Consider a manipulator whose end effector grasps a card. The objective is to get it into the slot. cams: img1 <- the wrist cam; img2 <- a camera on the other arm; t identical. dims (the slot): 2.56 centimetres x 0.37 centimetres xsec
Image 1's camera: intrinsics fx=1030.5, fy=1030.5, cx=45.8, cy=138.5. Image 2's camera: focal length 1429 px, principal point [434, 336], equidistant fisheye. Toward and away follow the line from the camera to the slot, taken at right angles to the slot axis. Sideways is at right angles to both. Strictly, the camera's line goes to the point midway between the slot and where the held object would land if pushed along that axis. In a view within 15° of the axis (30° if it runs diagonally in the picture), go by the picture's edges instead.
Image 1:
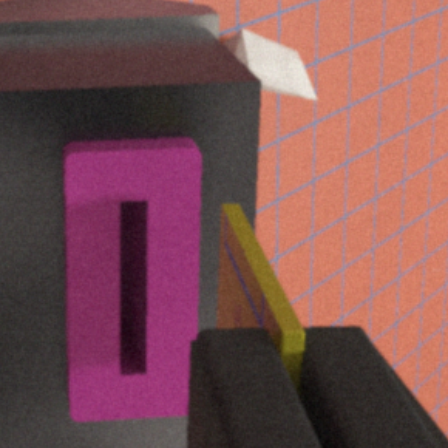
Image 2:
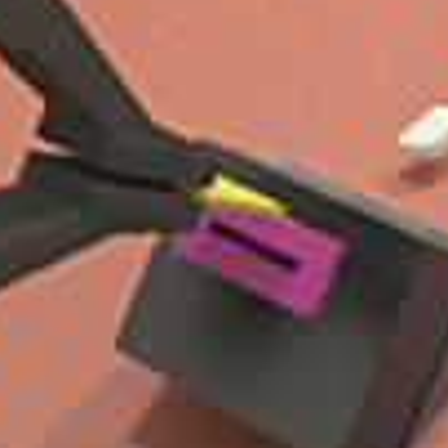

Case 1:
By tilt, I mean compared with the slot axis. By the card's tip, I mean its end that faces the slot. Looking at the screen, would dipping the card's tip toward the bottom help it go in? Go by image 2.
Yes
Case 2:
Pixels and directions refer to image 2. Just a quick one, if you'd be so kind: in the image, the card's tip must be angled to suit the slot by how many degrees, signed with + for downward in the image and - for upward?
+3°
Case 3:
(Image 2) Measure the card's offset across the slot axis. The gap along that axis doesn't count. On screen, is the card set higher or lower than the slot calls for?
higher
